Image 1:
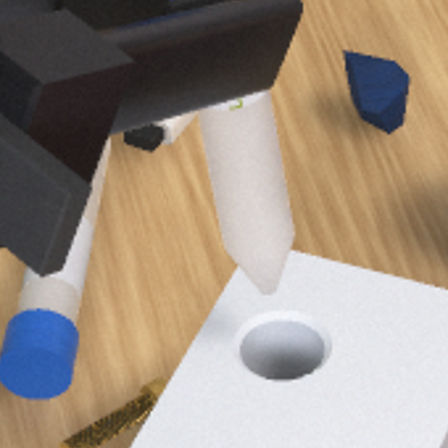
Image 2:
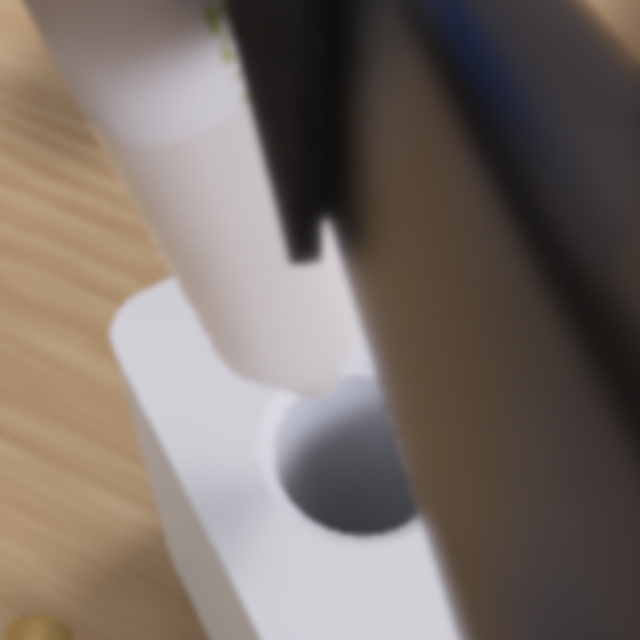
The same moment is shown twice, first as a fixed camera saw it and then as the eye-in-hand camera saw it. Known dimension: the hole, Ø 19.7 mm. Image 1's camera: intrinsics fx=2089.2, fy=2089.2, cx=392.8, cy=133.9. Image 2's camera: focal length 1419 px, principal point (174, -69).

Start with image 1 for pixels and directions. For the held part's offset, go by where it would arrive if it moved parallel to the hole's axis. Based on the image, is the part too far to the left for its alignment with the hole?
Yes

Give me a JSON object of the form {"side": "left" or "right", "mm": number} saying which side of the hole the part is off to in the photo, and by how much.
{"side": "left", "mm": 3.0}
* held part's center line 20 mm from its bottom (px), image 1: (255, 217)
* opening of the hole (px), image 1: (282, 344)

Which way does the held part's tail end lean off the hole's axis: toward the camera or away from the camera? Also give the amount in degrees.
7° away

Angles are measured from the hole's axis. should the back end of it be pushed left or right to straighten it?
right

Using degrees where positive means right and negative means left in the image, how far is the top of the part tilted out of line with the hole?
-8°
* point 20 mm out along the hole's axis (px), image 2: (352, 350)
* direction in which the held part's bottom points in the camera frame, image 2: [0.29, 0.70, 0.66]
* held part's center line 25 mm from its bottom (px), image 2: (257, 254)
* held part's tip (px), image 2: (317, 381)
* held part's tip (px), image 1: (268, 289)
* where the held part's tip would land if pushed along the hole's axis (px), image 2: (323, 451)
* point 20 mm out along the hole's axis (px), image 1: (281, 281)
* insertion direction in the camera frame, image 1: [-0.03, 0.78, 0.63]
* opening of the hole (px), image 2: (358, 445)

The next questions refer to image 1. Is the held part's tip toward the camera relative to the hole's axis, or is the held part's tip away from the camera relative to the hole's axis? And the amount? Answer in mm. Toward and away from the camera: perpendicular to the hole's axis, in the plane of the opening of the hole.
2.5 mm away

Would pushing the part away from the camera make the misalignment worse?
Yes
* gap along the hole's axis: 15.0 mm
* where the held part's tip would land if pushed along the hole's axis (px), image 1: (269, 337)

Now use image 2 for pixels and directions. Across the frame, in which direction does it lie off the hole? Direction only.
left

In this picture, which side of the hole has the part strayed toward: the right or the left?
It has strayed toward the left.
